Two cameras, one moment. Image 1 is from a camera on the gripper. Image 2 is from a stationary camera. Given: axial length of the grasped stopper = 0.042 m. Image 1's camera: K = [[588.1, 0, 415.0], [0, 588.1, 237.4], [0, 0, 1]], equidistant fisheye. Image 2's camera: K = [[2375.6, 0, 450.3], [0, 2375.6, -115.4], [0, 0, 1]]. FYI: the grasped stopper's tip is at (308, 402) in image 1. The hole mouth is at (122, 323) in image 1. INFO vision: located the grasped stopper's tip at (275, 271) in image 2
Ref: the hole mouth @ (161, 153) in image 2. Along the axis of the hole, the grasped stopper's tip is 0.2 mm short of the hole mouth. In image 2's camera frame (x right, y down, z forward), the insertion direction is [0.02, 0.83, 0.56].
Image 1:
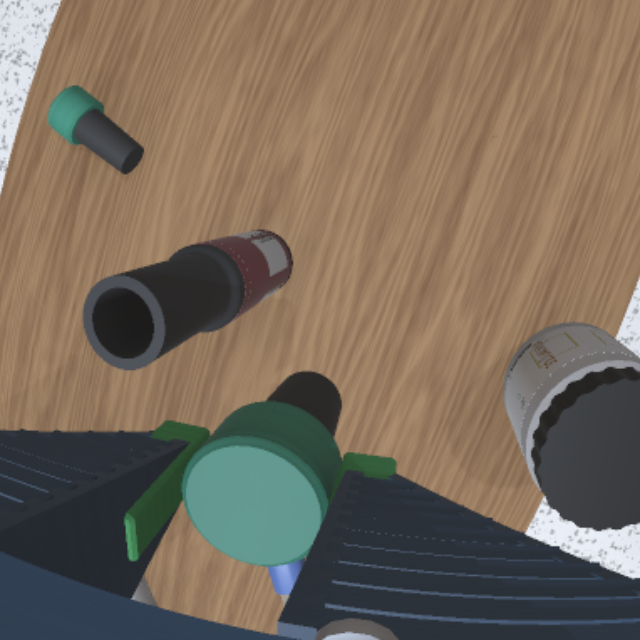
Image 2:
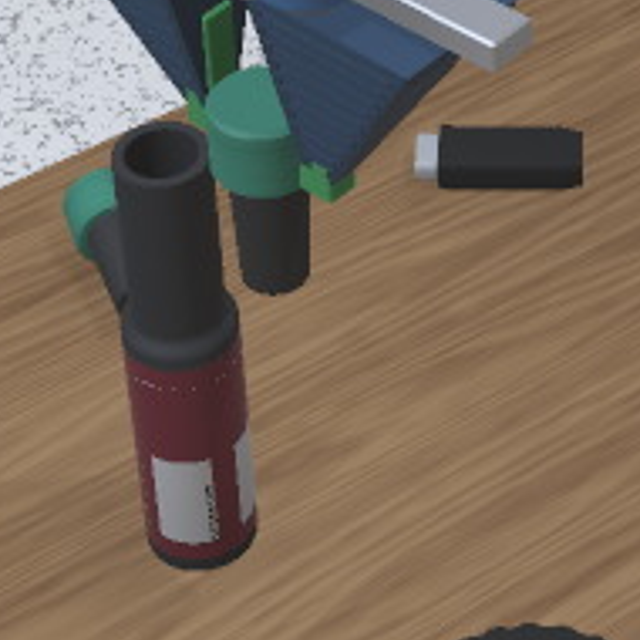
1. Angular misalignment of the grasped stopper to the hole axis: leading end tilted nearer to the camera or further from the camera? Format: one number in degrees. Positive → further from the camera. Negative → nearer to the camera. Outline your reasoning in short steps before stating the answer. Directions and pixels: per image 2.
If it were straight, the grasped stopper would be seen about 47° from end-on
It's seen about 47° from end-on
Its tail end leans 47 - 47 = 0°
Answer: 0

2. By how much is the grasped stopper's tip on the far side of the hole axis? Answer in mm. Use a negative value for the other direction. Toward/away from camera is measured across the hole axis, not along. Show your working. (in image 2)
Image 2: leading end at (275, 271), hole at (161, 153)
Image 1: leading end at (308, 402), hole at (122, 323)
Let g be the gap along the axis, d the offset away from image 2's camera, and s the offset to the right in image 2
s ≈ 20.0 mm
In image 2 it looks -24.7 mm out along the axis: 0.76 g + 0.65 d - 0.02 s = -24.7
In image 1 it looks 29.2 mm across the axis (down is positive): -0.94 d - 0.33 s = 29.2
Solving: g = 0.6 mm, d = -38.1 mm
Answer: -38.1

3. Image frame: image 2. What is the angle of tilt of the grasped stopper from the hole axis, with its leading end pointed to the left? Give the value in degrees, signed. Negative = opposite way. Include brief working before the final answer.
Leading end at (275, 271)
30 mm back along its center line: (266, 150)
If it were straight, that would be at (266, 150)
The difference has a component of 0.0 px to the right
At about 5.49 px/mm, that's 0.0 / 5.49 = 0.0 mm
Its tail end leans asin(0.0 / 30) = 0° that way
Answer: 0
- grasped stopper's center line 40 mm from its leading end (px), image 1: (255, 500)
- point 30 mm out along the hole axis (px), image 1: (40, 360)
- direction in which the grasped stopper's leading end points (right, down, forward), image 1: [0.01, -0.08, 1.00]
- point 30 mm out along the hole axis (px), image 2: (148, 36)
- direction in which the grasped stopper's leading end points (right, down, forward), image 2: [0.02, 0.83, 0.56]
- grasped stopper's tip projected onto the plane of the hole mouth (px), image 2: (275, 271)
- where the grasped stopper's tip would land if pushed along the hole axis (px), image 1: (309, 402)

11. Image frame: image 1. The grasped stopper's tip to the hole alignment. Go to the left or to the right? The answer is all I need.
left

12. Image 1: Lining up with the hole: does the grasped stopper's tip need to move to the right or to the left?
left
